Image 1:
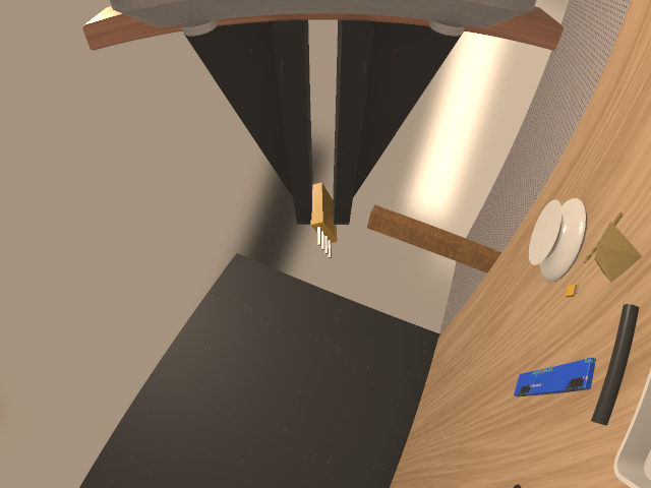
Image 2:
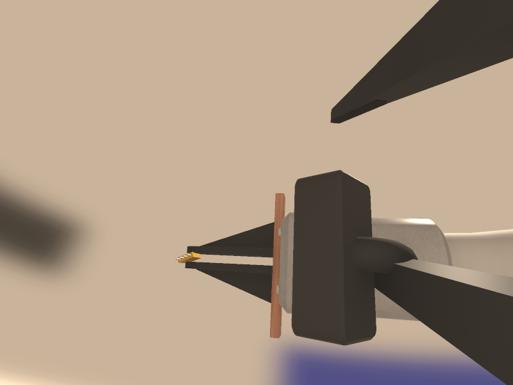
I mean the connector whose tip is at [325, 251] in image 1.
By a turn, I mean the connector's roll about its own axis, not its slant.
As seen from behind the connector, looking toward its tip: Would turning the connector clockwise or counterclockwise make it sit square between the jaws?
Counterclockwise
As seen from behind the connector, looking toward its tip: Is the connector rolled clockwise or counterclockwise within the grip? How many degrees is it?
22° clockwise
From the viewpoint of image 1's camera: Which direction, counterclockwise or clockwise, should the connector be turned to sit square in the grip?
Clockwise
